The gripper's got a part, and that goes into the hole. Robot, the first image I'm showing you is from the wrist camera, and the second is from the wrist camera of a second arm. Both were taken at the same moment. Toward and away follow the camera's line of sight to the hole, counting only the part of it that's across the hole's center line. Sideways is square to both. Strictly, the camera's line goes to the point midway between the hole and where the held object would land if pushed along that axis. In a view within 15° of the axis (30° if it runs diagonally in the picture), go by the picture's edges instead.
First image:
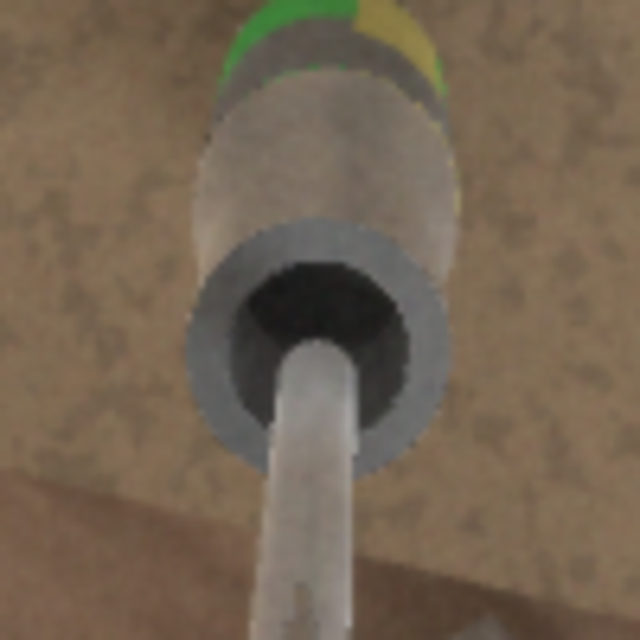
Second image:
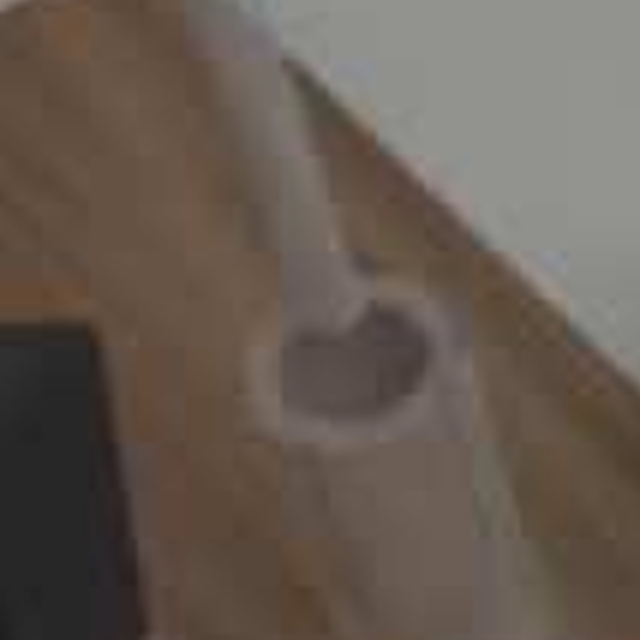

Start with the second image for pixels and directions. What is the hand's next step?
It's lined up and straight, so push it straight in.
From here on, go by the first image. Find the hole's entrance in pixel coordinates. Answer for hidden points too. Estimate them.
(318, 353)
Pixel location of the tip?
(316, 378)
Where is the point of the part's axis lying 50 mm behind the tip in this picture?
(304, 567)
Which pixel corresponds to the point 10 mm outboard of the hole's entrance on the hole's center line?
(316, 384)
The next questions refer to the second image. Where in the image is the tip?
(332, 308)
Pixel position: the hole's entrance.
(353, 361)
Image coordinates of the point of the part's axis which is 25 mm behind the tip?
(250, 74)
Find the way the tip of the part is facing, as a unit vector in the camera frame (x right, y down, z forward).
[0.04, 0.59, 0.81]
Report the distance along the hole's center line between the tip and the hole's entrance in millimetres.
6.9 mm
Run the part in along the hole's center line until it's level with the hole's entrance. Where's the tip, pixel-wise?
(352, 364)
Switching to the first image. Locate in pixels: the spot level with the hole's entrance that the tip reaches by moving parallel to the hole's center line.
(317, 357)
